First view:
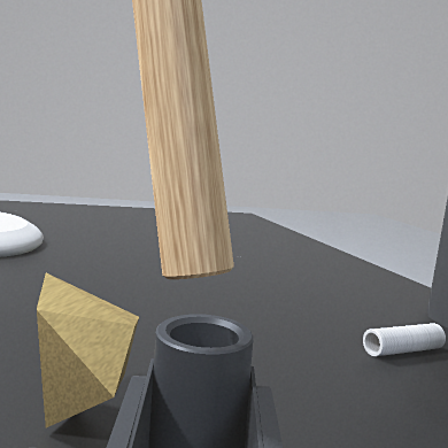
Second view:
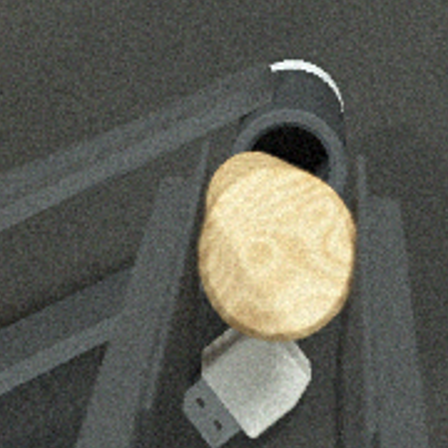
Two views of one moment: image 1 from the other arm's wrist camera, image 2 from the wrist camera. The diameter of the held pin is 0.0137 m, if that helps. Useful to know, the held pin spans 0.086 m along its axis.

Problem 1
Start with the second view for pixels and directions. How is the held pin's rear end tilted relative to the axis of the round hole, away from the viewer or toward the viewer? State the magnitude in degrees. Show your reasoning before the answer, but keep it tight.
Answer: If it were straight, the held pin would be seen about 18° from end-on
It's seen about 3° from end-on
Its rear end leans 18 - 3 = 15° toward the viewer, so its tip points away from the viewer
Answer: 15° toward
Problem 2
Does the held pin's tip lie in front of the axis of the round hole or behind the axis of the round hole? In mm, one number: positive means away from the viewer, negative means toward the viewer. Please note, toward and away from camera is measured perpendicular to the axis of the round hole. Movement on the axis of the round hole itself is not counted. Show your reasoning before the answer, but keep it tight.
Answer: The second view: tip at (251, 198), round hole at (288, 170)
The first view: tip at (198, 274), round hole at (204, 331)
Let g be the gap along the axis, d the offset away from the second view's camera, and s the offset to the right in the second view
s ≈ -5.2 mm
In the second view it looks 4.5 mm out along the axis: 0.28 g + 0.96 d + 0.04 s = 4.5
In the first view it looks 10.2 mm out along the axis: 0.93 g - 0.2 d + 0.31 s = 10.2
Solving: g = 12.9 mm, d = 1.1 mm
Answer: 1.1
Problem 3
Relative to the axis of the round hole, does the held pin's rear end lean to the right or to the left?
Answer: right
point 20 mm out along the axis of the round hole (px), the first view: (211, 233)
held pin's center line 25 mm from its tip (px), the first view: (183, 144)
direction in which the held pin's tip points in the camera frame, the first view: [0.12, 0.99, -0.09]
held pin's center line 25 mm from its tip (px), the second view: (257, 209)
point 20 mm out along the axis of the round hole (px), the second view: (285, 211)
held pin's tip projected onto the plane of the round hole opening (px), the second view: (256, 173)
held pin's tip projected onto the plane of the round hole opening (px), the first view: (194, 340)
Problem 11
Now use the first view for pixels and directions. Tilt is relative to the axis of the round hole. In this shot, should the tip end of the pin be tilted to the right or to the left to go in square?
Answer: It should be tilted to the left.
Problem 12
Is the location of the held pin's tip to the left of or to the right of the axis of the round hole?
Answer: left
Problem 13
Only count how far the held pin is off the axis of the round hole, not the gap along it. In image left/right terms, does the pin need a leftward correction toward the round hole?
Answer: No
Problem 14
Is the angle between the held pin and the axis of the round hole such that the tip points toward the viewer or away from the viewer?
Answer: toward
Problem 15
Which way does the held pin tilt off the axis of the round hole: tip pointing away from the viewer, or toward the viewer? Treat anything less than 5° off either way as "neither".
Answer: toward
